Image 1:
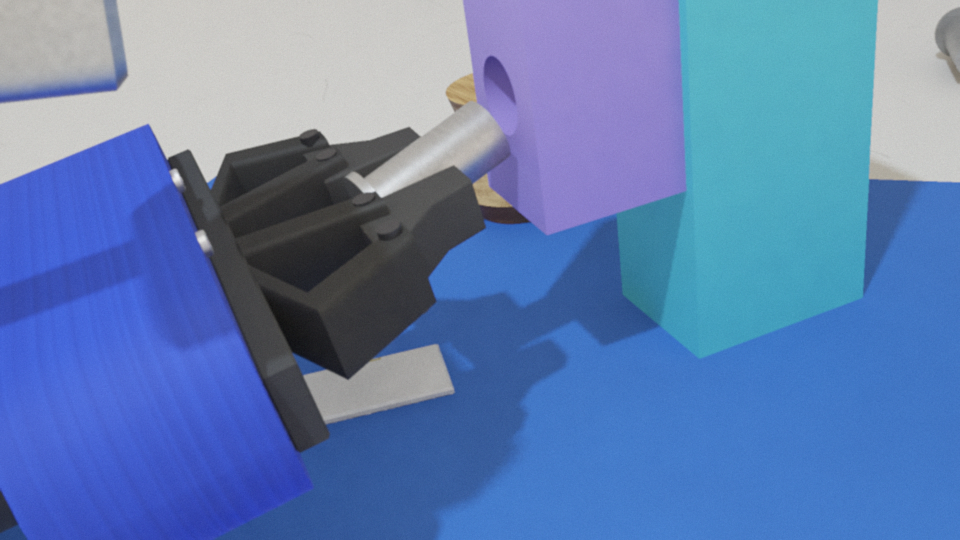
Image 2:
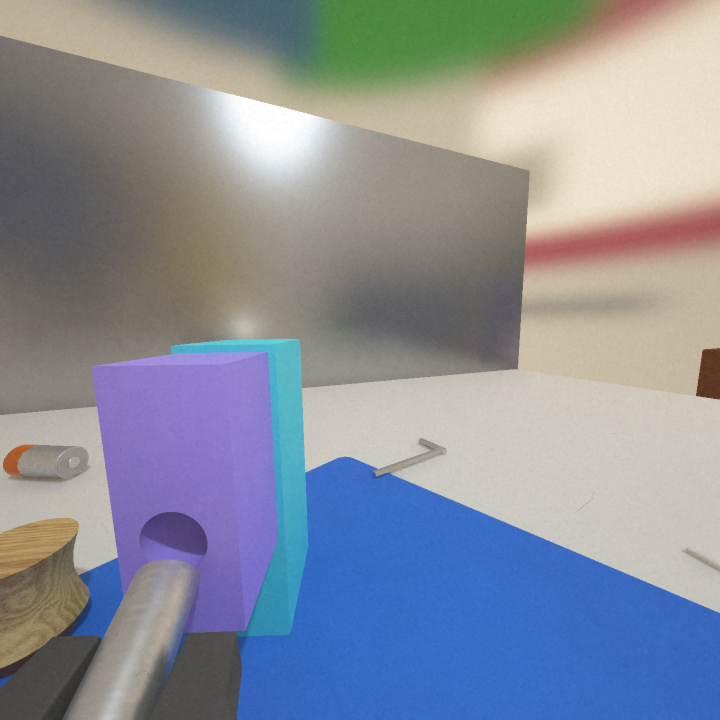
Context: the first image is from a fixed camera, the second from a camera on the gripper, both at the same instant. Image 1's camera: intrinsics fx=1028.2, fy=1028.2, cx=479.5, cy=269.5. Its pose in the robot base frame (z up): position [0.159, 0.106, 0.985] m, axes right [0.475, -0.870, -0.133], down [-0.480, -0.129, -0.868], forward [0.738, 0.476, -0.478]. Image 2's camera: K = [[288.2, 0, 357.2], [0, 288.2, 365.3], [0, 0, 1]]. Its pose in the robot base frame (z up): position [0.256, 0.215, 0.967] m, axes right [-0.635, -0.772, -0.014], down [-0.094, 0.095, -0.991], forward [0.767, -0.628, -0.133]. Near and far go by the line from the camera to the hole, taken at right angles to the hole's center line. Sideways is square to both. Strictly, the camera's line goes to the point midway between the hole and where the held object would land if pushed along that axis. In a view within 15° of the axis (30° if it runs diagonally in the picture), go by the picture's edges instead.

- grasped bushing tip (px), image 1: [488, 129]
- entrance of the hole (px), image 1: [499, 95]
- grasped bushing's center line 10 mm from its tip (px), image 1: [452, 156]
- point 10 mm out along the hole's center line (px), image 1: [456, 107]
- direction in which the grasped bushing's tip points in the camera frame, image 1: [0.77, -0.60, 0.22]
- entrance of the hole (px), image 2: [173, 542]
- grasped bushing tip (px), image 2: [168, 577]
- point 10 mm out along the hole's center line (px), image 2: [145, 576]
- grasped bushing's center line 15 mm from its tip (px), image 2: [135, 660]
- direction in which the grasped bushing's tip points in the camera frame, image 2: [-0.14, -0.43, 0.89]
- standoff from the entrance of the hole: 4 mm
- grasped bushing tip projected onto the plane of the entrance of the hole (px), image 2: [177, 565]
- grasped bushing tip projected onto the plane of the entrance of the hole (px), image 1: [504, 125]
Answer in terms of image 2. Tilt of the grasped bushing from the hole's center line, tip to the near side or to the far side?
near side
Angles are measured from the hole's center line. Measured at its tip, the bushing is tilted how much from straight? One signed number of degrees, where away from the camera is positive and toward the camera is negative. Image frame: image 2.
-10°
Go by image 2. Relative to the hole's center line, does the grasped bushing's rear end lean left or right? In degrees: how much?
17° right
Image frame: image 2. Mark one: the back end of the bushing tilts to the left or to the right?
right
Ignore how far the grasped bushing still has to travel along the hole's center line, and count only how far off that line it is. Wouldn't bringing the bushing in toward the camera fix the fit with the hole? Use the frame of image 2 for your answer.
Yes
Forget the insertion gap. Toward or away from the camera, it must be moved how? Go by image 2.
Toward the camera
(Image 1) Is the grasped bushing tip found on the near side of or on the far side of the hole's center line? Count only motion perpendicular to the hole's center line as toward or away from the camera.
far side
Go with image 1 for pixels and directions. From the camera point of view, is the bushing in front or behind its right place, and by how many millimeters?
Behind, 2 mm
